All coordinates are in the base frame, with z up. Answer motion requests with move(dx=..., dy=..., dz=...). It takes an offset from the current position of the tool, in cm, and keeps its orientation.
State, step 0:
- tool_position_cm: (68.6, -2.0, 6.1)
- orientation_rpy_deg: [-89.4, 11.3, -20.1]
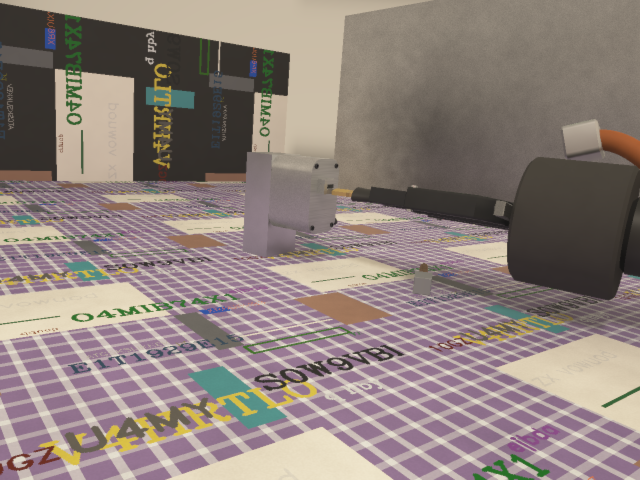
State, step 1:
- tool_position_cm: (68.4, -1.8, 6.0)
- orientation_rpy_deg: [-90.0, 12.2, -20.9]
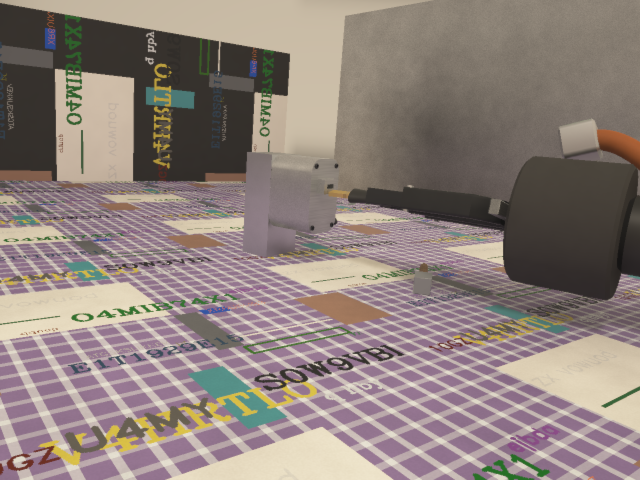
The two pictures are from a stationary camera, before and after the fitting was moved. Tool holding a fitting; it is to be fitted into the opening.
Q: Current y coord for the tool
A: -1.8 cm

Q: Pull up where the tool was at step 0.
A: (68.6, -2.0, 6.1)

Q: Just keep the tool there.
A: move(dx=0.0, dy=0.0, dz=0.0)
